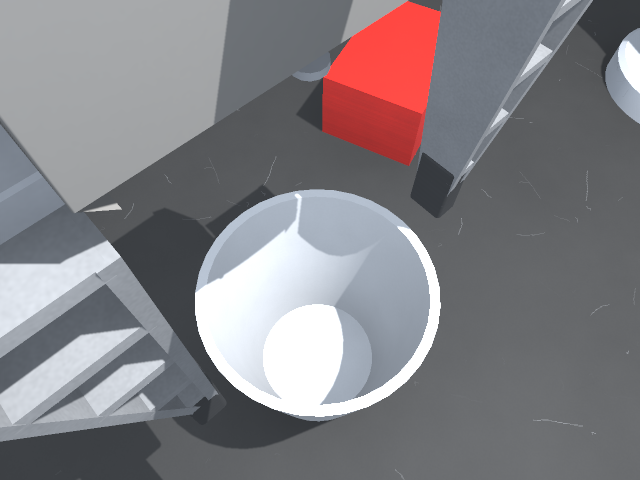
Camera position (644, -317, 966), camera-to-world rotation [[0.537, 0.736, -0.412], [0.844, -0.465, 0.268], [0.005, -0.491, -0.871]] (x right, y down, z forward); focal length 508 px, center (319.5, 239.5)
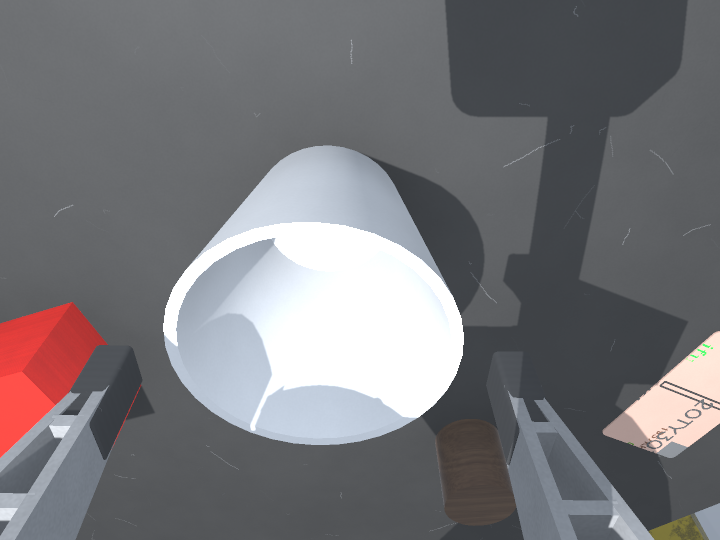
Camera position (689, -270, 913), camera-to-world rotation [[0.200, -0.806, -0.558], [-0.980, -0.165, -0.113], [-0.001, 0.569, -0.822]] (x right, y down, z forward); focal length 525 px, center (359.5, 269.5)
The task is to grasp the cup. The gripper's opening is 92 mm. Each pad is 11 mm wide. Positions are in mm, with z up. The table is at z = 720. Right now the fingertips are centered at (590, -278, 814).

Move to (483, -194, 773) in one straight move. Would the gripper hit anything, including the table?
Yes
